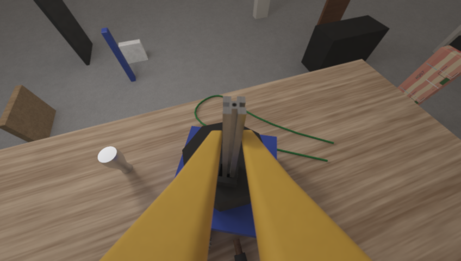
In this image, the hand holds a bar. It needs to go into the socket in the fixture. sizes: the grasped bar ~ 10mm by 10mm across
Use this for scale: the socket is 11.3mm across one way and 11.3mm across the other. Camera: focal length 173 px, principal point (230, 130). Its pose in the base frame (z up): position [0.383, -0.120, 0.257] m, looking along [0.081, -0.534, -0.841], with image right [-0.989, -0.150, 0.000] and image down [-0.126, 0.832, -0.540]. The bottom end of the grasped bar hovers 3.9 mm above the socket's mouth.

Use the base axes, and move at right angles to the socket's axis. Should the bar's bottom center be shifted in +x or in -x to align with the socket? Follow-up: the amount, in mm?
+x, 2.3 mm
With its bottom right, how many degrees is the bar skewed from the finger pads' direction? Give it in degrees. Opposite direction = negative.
-3.5
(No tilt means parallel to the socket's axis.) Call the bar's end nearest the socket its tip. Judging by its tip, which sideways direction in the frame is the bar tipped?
Left
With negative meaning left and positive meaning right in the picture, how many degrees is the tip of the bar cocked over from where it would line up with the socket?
-2.4°
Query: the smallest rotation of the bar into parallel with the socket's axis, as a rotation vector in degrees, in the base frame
[0, 2, 0]
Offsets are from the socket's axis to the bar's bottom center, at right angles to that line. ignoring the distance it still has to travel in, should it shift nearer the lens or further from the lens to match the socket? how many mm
further from the lens, 2.0 mm
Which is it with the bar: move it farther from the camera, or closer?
Move it farther from the camera, 2.0 mm.
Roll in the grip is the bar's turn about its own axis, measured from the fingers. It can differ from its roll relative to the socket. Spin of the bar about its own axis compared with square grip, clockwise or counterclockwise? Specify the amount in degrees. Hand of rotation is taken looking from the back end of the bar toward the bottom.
0.0°
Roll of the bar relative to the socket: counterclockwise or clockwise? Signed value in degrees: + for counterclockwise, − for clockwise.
9.4
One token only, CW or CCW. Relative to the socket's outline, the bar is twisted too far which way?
CCW
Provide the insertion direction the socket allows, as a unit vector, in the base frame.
[0.00, 0.00, -1.00]
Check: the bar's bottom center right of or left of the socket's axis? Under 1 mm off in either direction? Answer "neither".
right
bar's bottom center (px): (228, 171)
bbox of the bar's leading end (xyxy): [222, 165, 234, 177]
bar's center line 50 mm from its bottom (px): (230, 143)
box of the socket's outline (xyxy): [218, 163, 233, 177]
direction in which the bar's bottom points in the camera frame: [-0.04, 0.54, 0.84]
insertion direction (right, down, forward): [0.00, 0.54, 0.84]
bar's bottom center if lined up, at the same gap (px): (225, 169)
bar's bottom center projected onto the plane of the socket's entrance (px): (228, 172)
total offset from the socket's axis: 2.8 mm
